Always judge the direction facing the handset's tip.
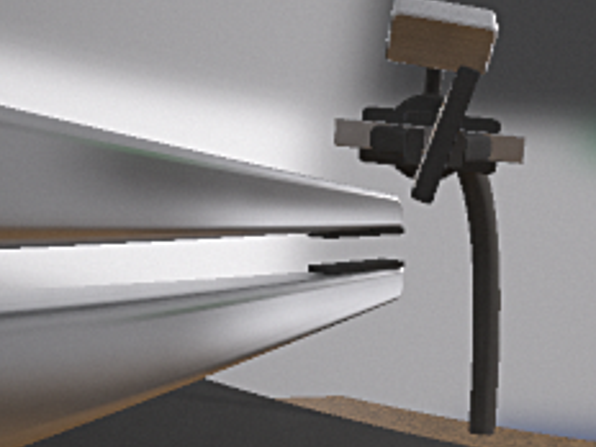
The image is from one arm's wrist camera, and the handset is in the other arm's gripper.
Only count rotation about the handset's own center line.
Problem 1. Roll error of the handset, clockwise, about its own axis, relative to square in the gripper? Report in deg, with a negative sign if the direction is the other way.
15

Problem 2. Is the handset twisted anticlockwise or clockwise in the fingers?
Clockwise
